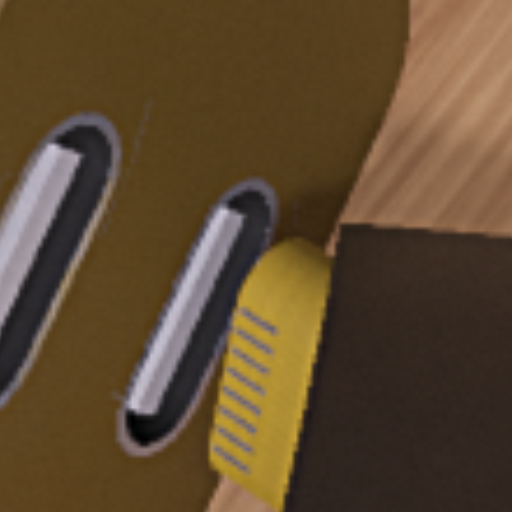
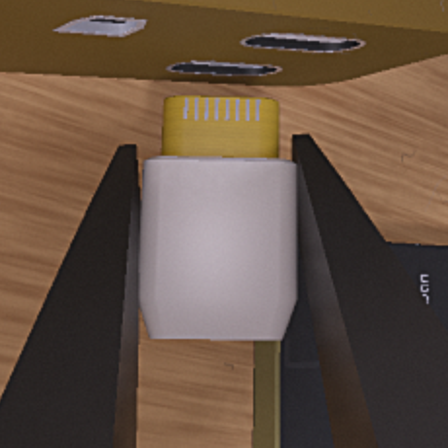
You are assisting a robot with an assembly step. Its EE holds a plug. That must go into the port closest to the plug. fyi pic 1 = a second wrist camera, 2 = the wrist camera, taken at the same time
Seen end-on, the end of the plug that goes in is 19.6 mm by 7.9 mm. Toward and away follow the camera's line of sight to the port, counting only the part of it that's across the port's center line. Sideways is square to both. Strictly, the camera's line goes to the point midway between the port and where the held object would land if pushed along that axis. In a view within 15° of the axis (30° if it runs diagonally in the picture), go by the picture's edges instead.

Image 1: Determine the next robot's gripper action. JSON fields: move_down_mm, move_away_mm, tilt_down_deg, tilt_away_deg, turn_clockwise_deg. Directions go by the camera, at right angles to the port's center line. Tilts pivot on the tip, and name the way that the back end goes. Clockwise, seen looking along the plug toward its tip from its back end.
{"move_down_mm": -0.5, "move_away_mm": -0.8, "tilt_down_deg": -5, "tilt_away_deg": 0, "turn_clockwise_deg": 32}
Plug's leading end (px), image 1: [258, 354]
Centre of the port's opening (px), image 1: [199, 317]
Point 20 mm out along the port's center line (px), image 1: [424, 431]
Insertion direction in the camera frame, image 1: [-0.83, -0.32, 0.46]
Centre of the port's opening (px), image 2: [225, 68]
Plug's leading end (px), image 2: [221, 100]
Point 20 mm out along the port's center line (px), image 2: [231, 189]
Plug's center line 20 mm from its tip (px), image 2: [218, 223]
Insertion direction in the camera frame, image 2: [-0.06, -0.96, 0.27]
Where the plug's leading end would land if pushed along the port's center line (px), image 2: [220, 69]
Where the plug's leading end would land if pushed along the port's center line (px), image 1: [201, 325]
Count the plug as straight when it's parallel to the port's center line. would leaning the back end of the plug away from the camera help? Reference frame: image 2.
yes
